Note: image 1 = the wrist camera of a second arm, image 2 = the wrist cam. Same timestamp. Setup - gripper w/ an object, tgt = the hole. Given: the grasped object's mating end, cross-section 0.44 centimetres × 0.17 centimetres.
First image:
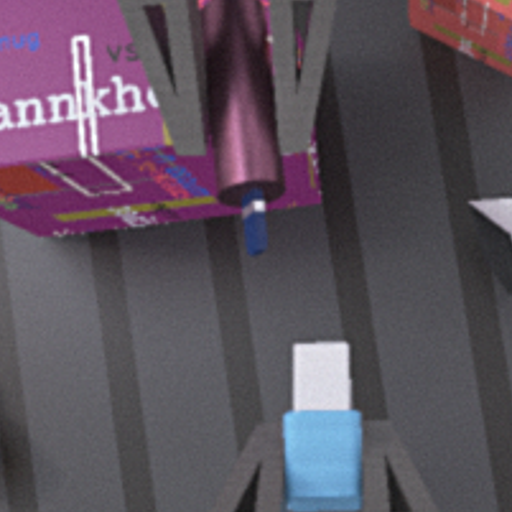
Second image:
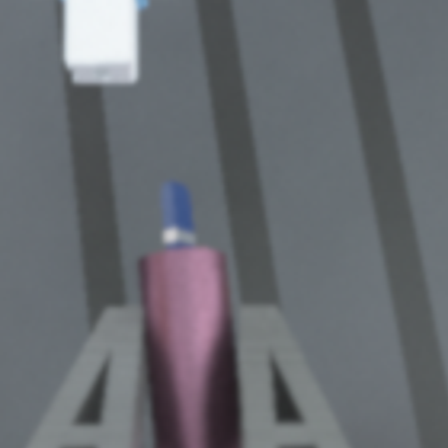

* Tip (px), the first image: (257, 253)
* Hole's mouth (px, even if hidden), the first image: (322, 352)
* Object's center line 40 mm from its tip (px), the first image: (233, 20)
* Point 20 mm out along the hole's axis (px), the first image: (319, 235)
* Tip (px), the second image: (174, 184)
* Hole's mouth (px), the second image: (101, 73)
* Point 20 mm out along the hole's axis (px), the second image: (101, 222)
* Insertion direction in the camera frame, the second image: [-0.01, -0.99, 0.14]
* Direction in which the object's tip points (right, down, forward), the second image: [-0.10, -0.96, 0.25]
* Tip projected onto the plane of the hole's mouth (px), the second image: (174, 65)
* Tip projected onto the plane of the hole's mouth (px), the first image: (257, 347)
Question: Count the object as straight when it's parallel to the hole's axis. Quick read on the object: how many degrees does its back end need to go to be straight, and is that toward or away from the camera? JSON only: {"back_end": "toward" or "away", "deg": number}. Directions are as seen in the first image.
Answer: {"back_end": "away", "deg": 6}
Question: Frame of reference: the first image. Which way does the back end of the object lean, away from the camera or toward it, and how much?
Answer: Toward the camera, 6 degrees.
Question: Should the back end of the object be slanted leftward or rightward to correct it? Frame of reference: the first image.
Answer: It should be slanted rightward.
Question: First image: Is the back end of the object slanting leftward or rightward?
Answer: It slants leftward.
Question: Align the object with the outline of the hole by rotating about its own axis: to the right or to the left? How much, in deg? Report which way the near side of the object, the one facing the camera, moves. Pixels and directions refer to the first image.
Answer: Unclear from this view: somewhere between 56° left and 12° left. I'd look again from closer, or from another side.
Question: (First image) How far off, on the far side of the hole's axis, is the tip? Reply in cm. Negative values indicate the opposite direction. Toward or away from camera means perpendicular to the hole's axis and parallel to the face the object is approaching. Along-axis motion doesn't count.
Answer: -0.30
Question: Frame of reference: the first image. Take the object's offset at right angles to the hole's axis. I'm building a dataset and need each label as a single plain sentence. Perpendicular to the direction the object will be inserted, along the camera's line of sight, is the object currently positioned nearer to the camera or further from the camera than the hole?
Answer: It is positioned nearer to the camera.
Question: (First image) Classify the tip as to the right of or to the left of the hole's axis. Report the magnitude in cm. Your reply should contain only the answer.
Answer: Left, 1.00 cm
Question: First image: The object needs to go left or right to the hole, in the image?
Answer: Right
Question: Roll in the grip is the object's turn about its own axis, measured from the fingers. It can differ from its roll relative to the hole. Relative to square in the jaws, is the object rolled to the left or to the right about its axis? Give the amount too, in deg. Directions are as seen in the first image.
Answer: Unclear from this view: probably between 9° right and 52° right. A closer look or another angle would help.
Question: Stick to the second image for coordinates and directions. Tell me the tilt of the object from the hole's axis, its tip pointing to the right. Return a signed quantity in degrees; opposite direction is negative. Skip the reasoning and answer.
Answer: -5
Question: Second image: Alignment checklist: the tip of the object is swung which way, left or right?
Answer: left
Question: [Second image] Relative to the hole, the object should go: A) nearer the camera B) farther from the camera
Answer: B
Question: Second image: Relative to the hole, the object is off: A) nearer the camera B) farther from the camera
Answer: A
